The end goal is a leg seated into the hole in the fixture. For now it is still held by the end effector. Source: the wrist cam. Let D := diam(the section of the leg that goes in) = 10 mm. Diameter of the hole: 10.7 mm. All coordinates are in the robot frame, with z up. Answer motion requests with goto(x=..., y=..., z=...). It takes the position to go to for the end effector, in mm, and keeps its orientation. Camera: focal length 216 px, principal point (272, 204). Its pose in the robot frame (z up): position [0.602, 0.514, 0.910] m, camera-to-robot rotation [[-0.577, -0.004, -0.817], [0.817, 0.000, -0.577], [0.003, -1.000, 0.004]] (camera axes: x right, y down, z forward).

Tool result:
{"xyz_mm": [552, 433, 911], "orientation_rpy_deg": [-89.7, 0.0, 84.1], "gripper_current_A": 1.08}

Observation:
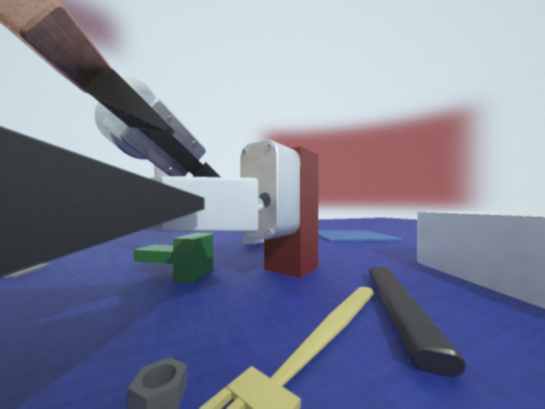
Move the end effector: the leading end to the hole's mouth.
goto(x=544, y=433, z=915)

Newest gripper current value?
1.08 A
